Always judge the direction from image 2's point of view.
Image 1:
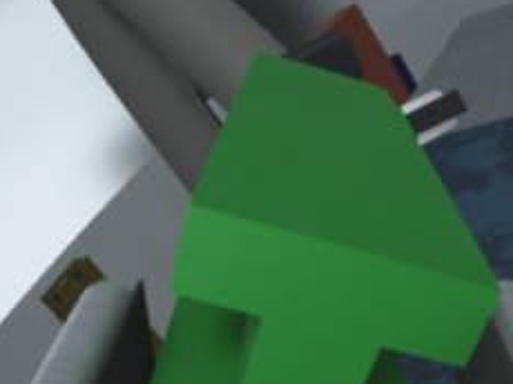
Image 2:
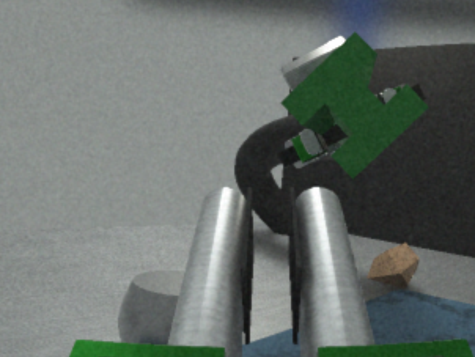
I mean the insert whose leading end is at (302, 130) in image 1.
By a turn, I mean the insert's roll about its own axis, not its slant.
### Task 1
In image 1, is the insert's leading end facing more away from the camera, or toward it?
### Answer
away
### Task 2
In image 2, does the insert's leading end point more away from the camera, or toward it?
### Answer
toward
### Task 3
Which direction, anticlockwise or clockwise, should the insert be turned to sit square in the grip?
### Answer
clockwise
